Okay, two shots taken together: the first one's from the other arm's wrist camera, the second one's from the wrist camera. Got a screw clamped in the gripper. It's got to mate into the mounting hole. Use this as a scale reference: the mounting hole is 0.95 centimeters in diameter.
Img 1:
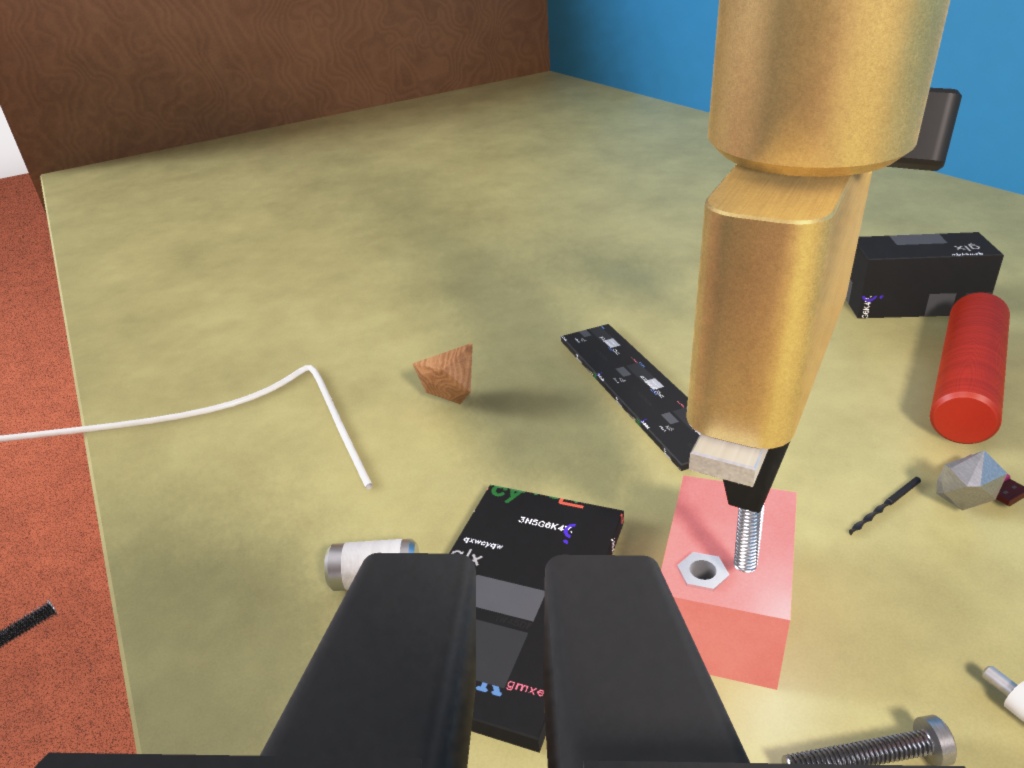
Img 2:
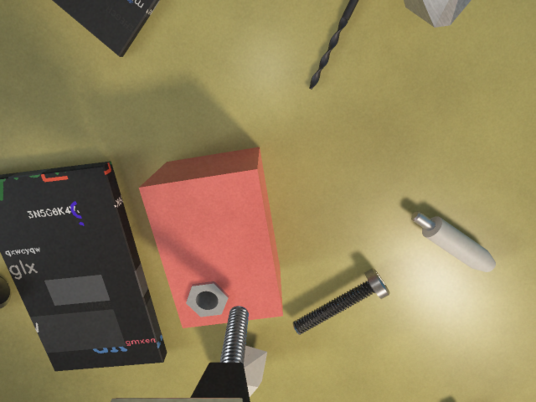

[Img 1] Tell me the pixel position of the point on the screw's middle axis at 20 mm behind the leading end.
x=749, y=521
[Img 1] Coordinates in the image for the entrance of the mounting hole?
x=703, y=569
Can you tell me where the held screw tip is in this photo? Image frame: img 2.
x=239, y=313
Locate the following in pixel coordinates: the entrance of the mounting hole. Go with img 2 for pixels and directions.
x=207, y=300
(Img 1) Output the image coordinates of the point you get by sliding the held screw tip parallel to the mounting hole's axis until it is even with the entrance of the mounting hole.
x=743, y=581
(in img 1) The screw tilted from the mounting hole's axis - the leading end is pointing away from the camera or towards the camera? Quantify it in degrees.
0 degrees
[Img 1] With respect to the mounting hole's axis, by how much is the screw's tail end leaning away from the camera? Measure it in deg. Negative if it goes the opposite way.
0
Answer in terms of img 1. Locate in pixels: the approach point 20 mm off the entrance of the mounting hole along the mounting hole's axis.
x=706, y=528
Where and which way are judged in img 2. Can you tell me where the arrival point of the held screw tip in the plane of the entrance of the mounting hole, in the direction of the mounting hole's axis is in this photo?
x=240, y=300
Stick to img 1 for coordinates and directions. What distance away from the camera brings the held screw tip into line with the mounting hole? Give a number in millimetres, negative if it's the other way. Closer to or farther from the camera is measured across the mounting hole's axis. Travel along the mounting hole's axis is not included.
2.3
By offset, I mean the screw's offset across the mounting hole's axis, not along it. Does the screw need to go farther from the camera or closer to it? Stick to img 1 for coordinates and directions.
Farther from the camera, by 2.3 mm.
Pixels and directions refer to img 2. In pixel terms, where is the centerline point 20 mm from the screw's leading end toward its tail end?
x=233, y=352
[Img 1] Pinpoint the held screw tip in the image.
x=745, y=564
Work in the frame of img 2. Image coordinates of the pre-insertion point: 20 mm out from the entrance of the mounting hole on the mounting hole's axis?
x=197, y=335
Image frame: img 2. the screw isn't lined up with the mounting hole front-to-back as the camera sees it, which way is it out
forward, toward the camera
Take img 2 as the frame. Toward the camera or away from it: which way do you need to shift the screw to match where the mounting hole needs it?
Away
